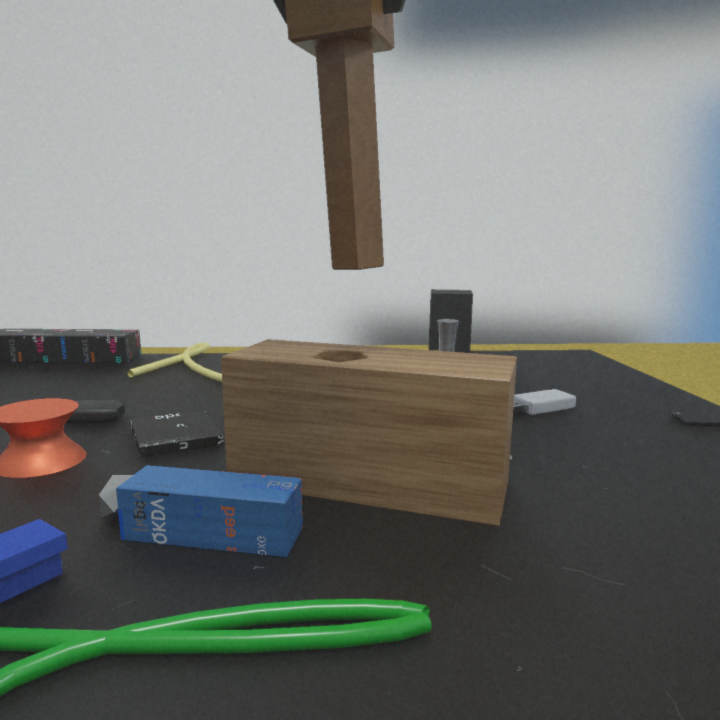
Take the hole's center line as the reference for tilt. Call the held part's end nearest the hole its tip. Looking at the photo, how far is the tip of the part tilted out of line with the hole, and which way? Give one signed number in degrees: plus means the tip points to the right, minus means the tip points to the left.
4°
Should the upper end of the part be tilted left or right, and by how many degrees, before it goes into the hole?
Right, 4 degrees
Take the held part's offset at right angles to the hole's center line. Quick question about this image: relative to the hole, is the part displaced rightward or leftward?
It's displaced rightward.
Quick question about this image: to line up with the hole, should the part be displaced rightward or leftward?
It should be displaced leftward.
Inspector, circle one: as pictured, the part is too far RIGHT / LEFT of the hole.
Right
